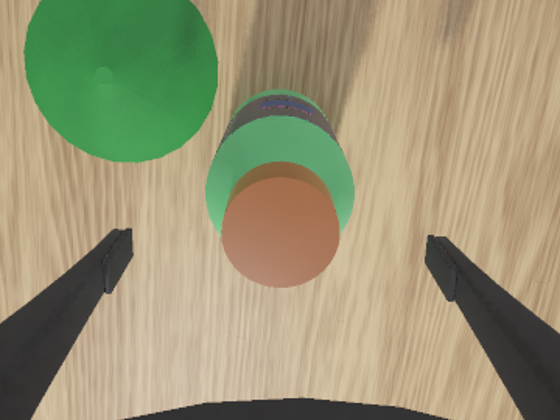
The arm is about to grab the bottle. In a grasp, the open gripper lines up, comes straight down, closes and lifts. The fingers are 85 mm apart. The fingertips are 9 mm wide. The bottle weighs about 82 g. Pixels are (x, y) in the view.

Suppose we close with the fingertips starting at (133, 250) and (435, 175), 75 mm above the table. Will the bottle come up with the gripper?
Yes.
